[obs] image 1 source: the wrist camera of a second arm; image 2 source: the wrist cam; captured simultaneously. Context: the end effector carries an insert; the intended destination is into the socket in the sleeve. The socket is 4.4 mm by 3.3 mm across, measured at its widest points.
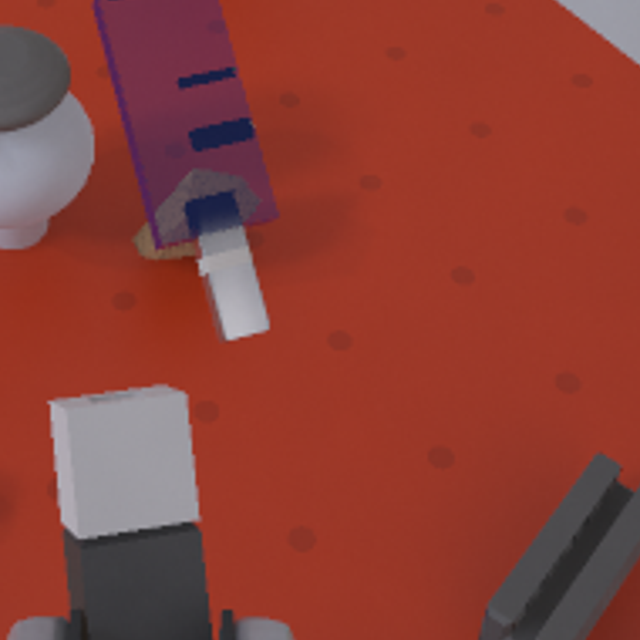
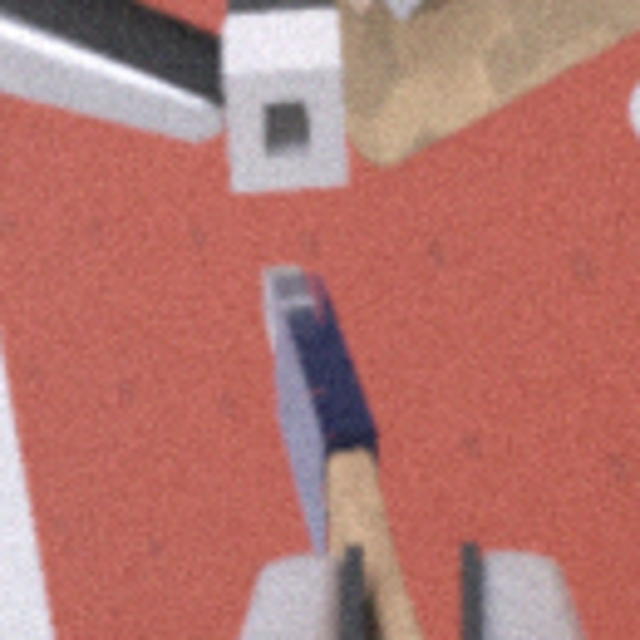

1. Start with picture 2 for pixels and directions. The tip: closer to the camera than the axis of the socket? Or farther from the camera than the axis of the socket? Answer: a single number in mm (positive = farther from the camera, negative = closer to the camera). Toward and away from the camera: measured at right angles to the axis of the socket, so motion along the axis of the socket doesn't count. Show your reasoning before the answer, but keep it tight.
Picture 2: tip at [282, 290], socket at [286, 129]
Picture 1: tip at [245, 336], socket at [116, 396]
Let g be the gap along the axis, d the offset away from picture 2's camera, and s the offset to the right in picture 2
s ≈ -0.6 mm
In picture 2 it looks 11.1 mm out along the axis: 0.46 g + 0.89 d = 11.1
In picture 1 it looks 3.5 mm out along the axis: 1.0 g + 0.01 d + 0.1 s = 3.5
Solving: g = 3.5 mm, d = 10.7 mm
Answer: 10.7
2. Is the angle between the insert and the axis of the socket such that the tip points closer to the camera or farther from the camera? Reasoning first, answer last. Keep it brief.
If it were straight, the insert would be seen about 32° from end-on
It's seen about 25° from end-on
Its tail end leans 32 - 25 = 7° closer to the camera, so its tip points farther from the camera
Answer: Farther
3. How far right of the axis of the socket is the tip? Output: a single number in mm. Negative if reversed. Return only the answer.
-0.6
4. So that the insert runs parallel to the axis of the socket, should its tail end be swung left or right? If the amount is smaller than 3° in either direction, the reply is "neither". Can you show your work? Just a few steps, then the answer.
Tip at [282, 290]
30 mm back along its center line: [352, 513]
If it were straight, that would be at [289, 577]
The difference has a component of 64.6 px right
At about 17.63 px/mm, that's 64.6 / 17.63 = 3.7 mm
Its tail end leans asin(3.7 / 30) = 7° that way, so its tip points left
Answer: Left
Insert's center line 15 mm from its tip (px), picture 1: [196, 157]
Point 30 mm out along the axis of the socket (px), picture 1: [76, 21]
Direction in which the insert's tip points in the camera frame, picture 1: [0.26, 0.94, -0.21]
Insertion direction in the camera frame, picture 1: [0.11, 0.99, -0.12]
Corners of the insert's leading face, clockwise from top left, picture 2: [262, 267], [300, 263], [302, 314], [264, 318]
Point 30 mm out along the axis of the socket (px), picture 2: [294, 377]
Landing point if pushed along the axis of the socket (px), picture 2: [282, 265]
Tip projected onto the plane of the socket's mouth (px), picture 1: [250, 379]
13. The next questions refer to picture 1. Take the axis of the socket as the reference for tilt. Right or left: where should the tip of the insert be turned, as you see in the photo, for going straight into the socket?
left
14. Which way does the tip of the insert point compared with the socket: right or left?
Right
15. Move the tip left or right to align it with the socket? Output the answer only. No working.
Left
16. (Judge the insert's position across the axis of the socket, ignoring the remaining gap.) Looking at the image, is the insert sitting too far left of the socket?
No
